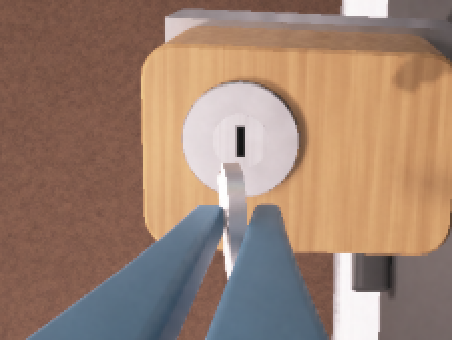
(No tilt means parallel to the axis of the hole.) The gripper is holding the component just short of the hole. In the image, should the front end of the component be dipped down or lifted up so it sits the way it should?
up
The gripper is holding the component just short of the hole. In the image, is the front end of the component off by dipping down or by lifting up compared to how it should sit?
down
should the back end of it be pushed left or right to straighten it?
left
